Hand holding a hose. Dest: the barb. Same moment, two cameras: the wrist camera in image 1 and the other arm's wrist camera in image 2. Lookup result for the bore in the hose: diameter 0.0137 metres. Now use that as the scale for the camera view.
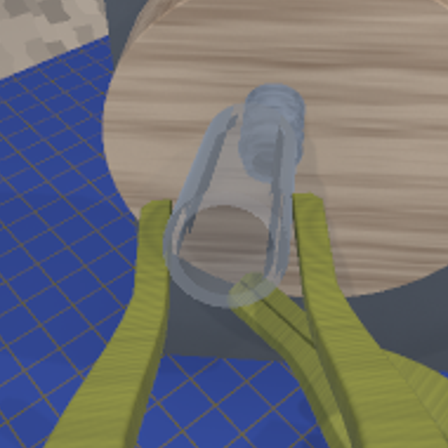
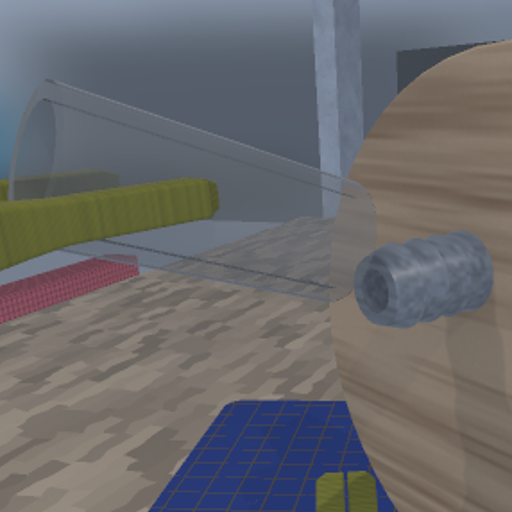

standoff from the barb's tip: 4 mm
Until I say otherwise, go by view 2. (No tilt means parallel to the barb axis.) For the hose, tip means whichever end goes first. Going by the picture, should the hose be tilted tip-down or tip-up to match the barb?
tip-up
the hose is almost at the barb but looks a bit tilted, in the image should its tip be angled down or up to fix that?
its tip should be angled up.
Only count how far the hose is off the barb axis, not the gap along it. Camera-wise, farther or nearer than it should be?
Farther
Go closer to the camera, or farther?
Closer.
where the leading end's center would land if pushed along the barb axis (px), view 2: (359, 237)
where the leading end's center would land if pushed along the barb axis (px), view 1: (252, 133)
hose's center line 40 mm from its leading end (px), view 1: (227, 243)
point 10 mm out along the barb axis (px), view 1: (265, 198)
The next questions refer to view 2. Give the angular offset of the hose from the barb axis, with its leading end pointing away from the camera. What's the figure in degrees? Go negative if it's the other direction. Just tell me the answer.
6
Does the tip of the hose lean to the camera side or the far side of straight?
It leans to the far side, by 6°.
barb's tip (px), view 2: (374, 291)
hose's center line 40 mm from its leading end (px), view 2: (55, 168)
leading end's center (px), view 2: (337, 241)
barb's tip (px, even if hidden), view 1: (268, 163)
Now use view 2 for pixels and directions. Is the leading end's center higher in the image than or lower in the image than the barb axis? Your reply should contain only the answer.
higher
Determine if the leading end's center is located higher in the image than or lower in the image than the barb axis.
higher
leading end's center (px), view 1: (250, 146)
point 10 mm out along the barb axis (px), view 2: (319, 303)
